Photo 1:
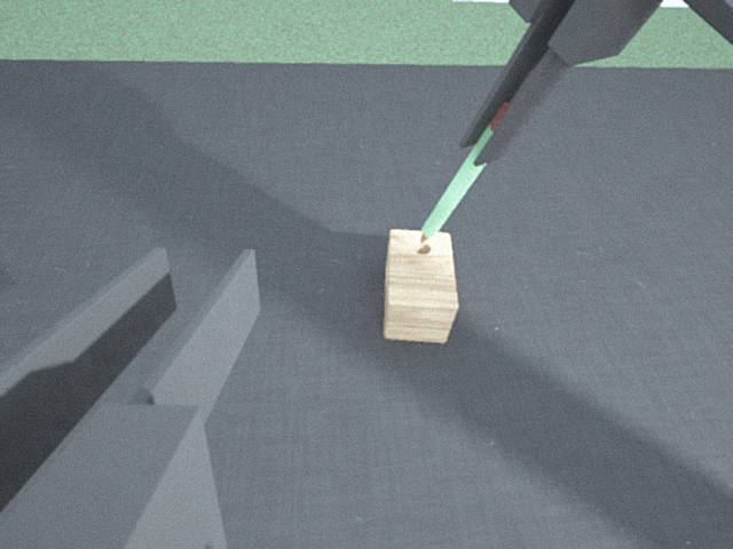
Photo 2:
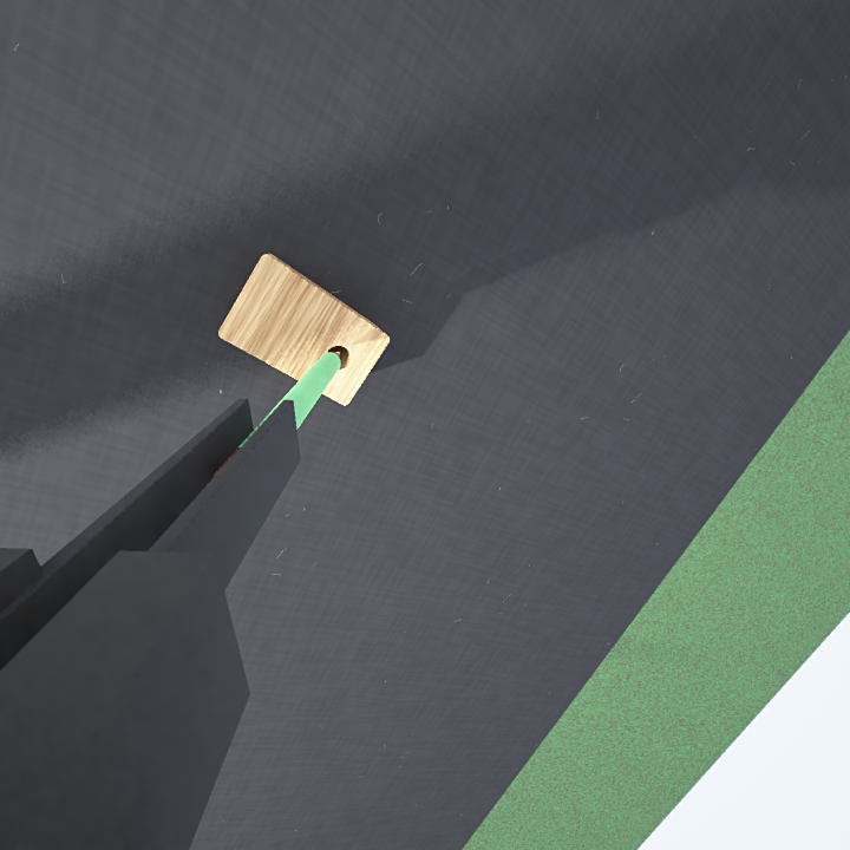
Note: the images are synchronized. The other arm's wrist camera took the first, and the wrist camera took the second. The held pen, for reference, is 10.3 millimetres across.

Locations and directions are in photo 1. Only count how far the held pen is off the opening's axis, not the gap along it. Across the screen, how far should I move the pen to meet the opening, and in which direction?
3 mm to the right

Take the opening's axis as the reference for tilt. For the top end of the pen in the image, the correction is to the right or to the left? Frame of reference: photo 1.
left

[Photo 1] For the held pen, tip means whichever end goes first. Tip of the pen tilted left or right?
Left

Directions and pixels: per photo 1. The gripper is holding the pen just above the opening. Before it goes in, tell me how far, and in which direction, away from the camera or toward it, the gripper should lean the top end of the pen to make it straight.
12 degrees, away from the camera

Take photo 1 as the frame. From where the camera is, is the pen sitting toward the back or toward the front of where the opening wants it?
front
